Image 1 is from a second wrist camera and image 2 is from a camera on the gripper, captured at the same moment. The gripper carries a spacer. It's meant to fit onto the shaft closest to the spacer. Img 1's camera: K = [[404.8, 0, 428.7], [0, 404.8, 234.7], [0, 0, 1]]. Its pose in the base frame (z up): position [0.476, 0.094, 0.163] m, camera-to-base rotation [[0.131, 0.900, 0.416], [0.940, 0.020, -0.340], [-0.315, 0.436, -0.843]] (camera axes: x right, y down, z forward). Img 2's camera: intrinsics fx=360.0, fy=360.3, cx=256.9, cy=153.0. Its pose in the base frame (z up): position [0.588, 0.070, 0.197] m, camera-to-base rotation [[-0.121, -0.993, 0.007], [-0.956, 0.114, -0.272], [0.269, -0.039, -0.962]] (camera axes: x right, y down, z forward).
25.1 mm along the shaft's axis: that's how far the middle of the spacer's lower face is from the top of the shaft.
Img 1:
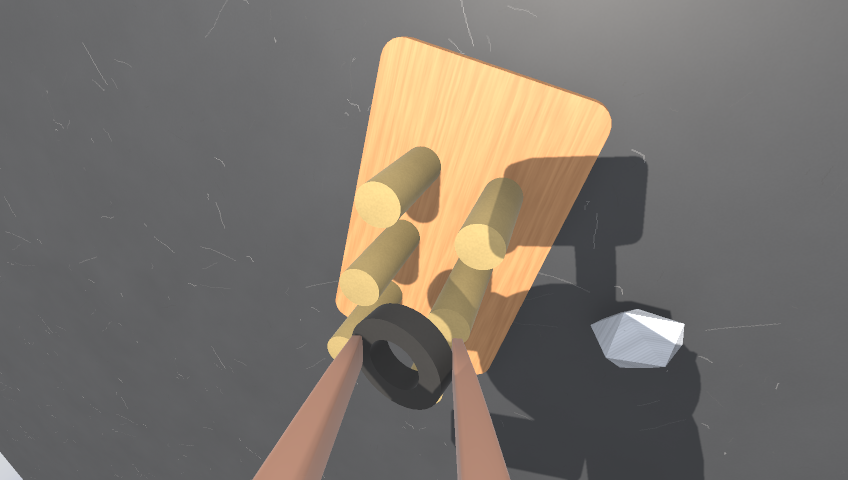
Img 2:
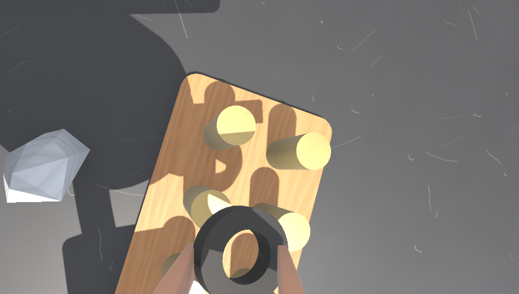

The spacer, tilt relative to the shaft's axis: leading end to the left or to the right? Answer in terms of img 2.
left

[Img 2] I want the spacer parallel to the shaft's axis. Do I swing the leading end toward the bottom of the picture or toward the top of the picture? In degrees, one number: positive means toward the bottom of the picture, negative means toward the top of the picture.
-1

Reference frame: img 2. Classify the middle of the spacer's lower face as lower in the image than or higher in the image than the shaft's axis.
lower

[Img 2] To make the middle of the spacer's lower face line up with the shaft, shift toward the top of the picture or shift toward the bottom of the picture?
up

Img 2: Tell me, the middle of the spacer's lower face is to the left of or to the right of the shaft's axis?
right
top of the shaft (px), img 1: (447, 327)
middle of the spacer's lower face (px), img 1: (409, 347)
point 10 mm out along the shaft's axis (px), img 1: (439, 345)
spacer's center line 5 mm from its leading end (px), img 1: (400, 358)
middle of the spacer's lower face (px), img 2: (236, 251)
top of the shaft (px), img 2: (211, 210)
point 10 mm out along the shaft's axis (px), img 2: (215, 213)
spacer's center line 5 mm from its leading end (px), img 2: (242, 254)
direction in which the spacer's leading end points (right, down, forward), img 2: [-0.48, 0.04, 0.87]
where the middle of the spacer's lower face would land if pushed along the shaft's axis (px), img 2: (223, 237)
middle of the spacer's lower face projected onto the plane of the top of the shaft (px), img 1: (435, 299)

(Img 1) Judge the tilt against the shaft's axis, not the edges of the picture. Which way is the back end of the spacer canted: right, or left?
It's canted left.

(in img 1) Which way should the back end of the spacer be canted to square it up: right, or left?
It should be canted right.
